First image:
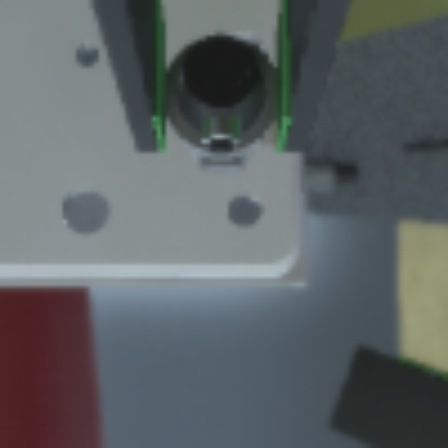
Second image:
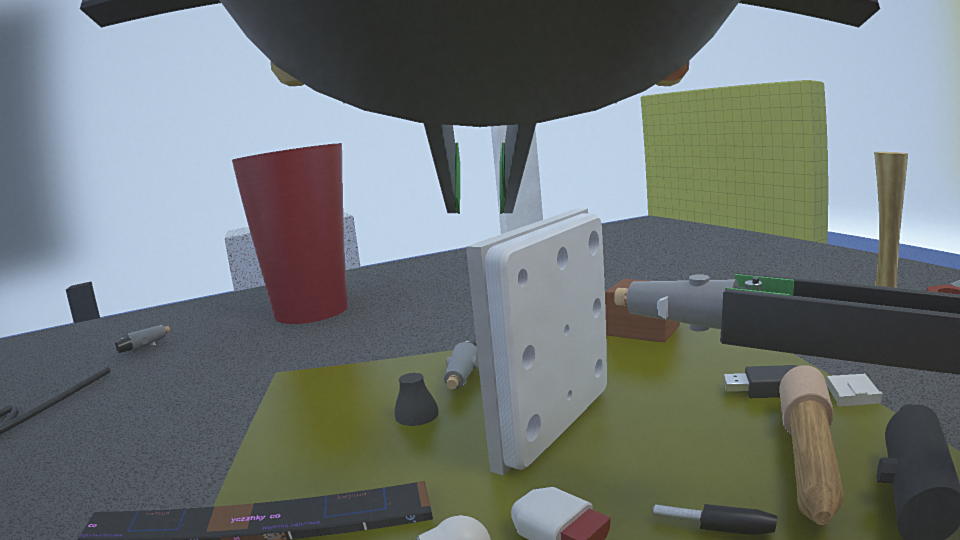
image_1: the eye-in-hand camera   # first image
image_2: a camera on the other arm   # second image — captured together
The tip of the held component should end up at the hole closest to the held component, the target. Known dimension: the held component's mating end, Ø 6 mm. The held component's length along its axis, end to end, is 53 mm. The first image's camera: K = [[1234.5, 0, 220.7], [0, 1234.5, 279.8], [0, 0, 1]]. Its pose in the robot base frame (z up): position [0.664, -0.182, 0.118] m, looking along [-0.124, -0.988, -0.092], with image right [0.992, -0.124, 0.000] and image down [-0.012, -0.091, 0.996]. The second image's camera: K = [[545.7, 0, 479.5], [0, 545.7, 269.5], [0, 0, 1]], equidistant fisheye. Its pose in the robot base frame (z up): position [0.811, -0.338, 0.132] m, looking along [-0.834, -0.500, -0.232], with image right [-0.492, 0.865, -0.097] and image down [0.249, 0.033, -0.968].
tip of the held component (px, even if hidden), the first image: [222, 149]
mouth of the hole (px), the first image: [244, 210]
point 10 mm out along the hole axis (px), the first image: [244, 202]
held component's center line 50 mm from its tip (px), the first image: [220, 77]
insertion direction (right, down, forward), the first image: [0.01, 0.09, 1.00]
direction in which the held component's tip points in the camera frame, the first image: [0.01, 0.08, 1.00]
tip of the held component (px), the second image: [617, 296]
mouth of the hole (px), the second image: [522, 277]
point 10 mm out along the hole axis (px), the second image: [546, 279]
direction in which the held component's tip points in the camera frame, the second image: [-0.80, -0.05, 0.60]
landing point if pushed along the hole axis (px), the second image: [529, 288]
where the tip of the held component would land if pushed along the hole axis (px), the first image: [224, 184]

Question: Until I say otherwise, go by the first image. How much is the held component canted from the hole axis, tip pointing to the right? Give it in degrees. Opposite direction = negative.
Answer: -0.4

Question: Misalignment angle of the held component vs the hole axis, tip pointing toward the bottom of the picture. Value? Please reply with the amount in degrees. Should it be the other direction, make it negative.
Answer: -0.6

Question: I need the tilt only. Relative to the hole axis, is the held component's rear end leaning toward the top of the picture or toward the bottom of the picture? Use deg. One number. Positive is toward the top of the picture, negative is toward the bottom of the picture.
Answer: -0.6

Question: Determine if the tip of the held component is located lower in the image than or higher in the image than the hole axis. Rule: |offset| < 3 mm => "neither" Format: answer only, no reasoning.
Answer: higher

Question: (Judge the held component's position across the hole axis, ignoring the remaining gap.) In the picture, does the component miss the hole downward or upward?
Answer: It misses upward in the picture.

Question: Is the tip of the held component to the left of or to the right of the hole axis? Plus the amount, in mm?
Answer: left, 3.9 mm

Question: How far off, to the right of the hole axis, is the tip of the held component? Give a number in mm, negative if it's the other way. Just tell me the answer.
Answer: -3.9

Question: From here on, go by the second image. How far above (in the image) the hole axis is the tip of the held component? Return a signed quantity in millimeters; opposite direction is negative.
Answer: -3.7

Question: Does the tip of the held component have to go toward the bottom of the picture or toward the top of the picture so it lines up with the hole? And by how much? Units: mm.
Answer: up, 3.7 mm
